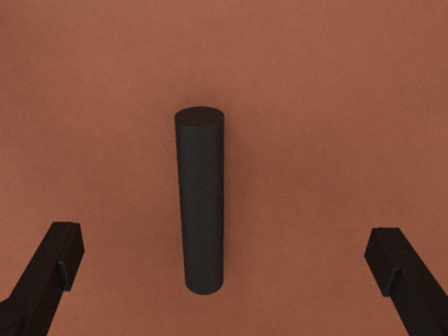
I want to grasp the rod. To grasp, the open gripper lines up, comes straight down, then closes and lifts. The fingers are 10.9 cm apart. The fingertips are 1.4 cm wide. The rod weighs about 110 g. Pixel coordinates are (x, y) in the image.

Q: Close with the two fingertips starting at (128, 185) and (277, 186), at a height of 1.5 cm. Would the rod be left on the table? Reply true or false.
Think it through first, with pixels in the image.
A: Way in: clear.
The fingers overlap it by 1.8 cm from their tips.
Width at the pads: 3.2 cm
Once gripped, the pads press on it head-on.
Weight: about 110 g
Center of mass: (202, 208), 1.9 cm horizontally from the middle of where it's gripped
The pads can hold that.
Answer: false
